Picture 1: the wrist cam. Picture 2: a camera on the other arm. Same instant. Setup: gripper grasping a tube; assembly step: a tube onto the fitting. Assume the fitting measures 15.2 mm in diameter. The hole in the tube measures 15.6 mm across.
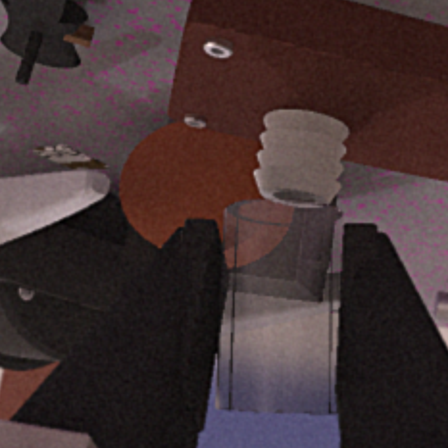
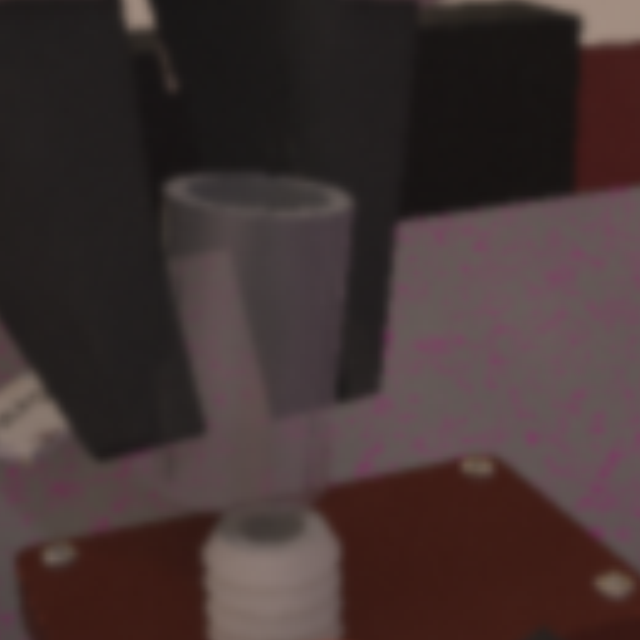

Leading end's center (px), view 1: [284, 213]
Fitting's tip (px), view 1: [294, 198]
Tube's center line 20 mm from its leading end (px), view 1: [281, 334]
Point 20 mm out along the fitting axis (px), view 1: [276, 312]
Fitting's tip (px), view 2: [271, 527]
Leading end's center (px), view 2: [237, 480]
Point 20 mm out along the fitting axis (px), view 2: [265, 359]
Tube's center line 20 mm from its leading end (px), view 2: [249, 307]
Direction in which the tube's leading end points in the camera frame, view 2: [-0.11, 0.95, 0.29]
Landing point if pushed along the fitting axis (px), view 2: [239, 512]
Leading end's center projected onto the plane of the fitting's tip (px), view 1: [288, 189]
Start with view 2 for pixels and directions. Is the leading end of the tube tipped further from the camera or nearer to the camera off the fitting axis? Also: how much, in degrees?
4 degrees nearer
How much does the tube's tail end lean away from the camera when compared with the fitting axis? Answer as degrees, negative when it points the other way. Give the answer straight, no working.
4
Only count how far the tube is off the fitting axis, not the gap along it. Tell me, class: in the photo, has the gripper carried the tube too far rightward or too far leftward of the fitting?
It has carried it too far leftward.
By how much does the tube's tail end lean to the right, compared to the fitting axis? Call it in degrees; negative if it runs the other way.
6
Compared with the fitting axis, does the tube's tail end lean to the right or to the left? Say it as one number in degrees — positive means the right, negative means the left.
6
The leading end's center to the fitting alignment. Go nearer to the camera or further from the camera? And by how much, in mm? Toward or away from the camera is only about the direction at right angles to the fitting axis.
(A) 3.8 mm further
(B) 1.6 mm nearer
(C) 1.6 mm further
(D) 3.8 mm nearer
D
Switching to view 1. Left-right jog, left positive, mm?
-1.2 mm
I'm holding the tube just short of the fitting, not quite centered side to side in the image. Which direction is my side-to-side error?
Leftward.
